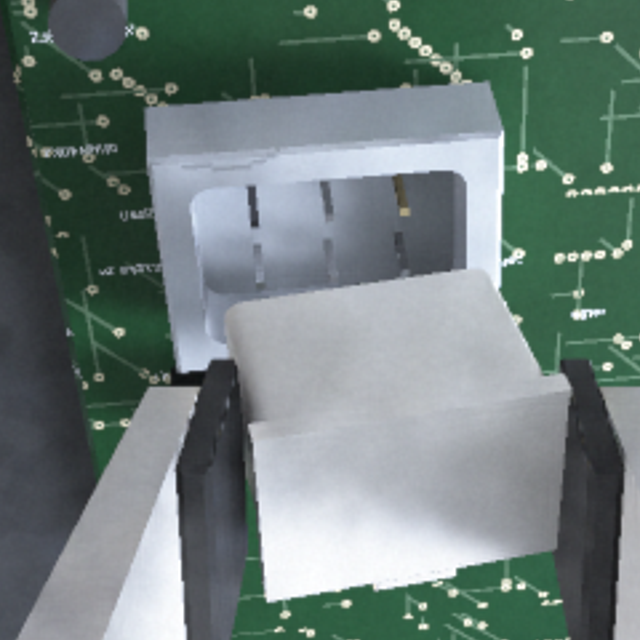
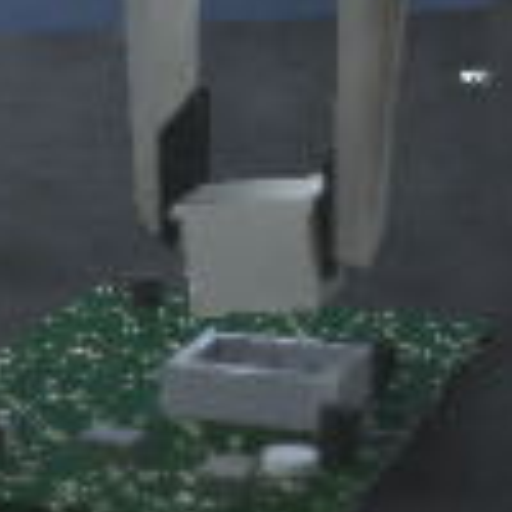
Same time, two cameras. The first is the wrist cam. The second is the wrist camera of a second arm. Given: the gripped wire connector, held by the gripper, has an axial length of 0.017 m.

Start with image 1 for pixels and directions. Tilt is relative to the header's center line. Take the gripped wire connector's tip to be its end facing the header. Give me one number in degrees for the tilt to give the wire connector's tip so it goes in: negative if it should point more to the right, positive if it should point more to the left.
-8°
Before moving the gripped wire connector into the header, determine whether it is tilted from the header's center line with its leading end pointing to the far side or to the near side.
Far side
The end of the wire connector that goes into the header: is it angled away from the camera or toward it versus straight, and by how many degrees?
Away from the camera, 2°
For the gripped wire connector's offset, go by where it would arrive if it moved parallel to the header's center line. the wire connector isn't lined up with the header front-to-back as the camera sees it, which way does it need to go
forward, toward the camera
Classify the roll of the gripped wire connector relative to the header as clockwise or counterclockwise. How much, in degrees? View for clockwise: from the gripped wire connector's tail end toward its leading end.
Clockwise, 1°
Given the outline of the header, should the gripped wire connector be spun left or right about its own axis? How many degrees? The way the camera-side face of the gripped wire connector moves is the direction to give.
Left, 1°
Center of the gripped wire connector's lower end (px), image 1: (361, 359)
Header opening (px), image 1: (333, 259)
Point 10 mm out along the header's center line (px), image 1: (344, 336)
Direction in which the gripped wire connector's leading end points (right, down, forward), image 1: [-0.24, -0.62, 0.74]
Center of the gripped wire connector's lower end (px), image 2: (269, 299)
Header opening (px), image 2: (268, 354)
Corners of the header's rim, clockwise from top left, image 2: (186, 360), (217, 336), (349, 348), (324, 374)
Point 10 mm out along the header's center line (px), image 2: (269, 291)
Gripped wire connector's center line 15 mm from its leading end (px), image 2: (256, 205)
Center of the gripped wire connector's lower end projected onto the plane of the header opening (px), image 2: (268, 346)
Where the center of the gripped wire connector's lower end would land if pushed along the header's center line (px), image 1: (352, 303)
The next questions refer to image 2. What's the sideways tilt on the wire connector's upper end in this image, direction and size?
Left, 8°
